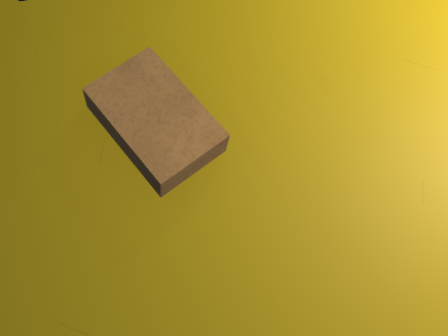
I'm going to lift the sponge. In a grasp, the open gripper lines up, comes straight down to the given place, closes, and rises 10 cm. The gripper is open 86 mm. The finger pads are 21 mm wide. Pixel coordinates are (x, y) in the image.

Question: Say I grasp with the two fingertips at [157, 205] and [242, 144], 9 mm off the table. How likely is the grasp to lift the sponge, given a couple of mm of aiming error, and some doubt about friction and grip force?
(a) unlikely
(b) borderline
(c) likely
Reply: b
